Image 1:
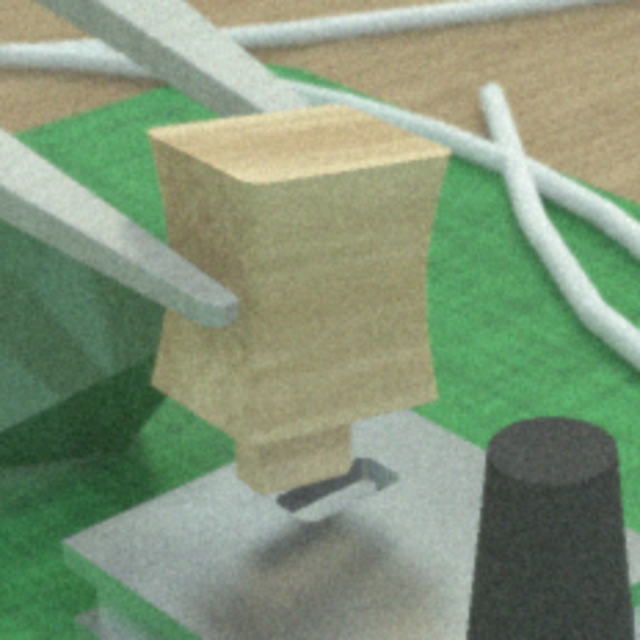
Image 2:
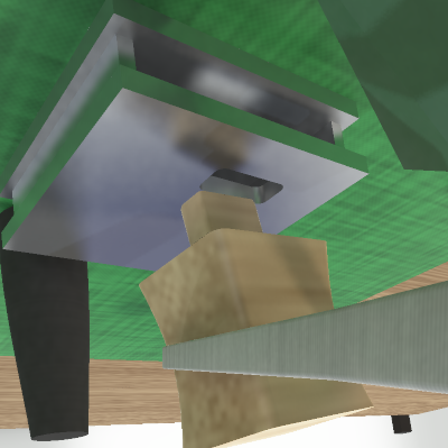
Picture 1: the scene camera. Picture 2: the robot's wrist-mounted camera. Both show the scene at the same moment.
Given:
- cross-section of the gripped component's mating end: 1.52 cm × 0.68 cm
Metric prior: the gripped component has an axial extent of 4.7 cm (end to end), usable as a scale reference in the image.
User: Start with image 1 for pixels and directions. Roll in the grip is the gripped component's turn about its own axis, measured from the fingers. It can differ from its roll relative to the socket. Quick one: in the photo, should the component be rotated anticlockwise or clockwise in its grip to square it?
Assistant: It should be rotated anticlockwise in its grip.

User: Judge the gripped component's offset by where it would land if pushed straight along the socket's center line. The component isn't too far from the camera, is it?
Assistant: No, it isn't.

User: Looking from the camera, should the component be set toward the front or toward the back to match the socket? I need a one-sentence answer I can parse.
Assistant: It should be set toward the back.

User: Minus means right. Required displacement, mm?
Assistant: -6 mm

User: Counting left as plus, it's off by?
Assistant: 6 mm

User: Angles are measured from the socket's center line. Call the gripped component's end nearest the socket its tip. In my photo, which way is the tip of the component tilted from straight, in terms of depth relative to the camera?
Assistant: Toward the camera

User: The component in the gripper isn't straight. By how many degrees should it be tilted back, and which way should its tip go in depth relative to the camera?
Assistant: 6°, tip away from the camera

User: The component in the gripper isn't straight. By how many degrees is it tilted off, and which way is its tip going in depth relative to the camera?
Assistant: 6°, tip toward the camera

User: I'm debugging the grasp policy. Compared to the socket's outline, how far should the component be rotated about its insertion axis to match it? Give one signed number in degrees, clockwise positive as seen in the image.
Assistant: -5°

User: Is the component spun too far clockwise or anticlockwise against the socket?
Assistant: clockwise

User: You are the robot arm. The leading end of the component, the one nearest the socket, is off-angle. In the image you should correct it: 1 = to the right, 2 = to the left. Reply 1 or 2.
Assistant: 1

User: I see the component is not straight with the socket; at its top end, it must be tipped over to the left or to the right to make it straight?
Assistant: It must be tipped to the left.
